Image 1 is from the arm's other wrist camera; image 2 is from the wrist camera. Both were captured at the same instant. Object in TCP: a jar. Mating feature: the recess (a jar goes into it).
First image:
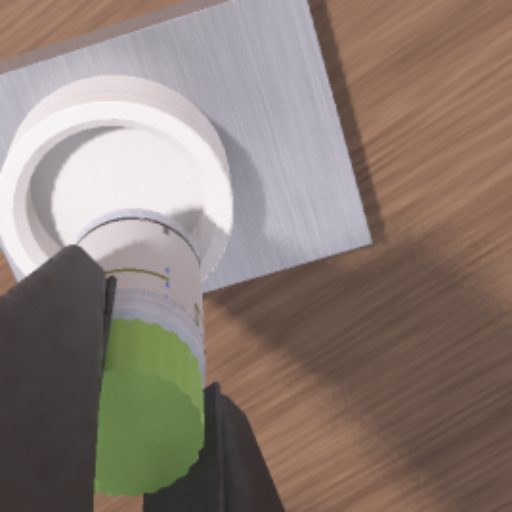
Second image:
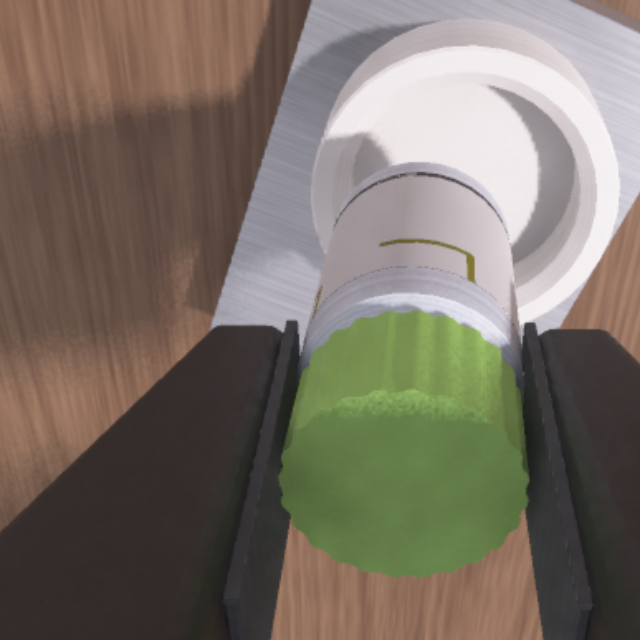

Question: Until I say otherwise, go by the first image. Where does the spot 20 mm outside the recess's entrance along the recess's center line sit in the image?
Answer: x=109, y=269

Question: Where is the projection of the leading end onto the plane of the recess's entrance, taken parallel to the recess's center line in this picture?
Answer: x=137, y=235

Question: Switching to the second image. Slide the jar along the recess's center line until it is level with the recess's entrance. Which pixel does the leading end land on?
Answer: x=423, y=207

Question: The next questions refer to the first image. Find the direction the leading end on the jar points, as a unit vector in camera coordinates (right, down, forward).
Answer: [-0.06, -0.50, 0.86]

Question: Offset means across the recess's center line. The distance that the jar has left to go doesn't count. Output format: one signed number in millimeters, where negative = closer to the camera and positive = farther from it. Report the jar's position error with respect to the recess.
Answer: 3.6

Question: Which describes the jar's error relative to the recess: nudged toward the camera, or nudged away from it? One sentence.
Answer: It's nudged away from the camera.

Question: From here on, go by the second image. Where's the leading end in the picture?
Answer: x=420, y=239

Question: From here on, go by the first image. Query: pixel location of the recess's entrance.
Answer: x=115, y=214

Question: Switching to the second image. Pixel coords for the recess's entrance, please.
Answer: x=463, y=206

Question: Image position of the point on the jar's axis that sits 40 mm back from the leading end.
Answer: x=406, y=435

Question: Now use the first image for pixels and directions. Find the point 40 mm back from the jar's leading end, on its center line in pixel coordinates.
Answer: x=126, y=400

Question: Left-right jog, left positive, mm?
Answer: 4.1 mm

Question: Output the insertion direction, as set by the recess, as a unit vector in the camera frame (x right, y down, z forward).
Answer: [-0.06, -0.50, 0.87]

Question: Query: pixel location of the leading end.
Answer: x=135, y=261

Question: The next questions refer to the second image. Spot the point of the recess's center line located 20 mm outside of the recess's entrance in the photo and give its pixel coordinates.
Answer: x=464, y=276
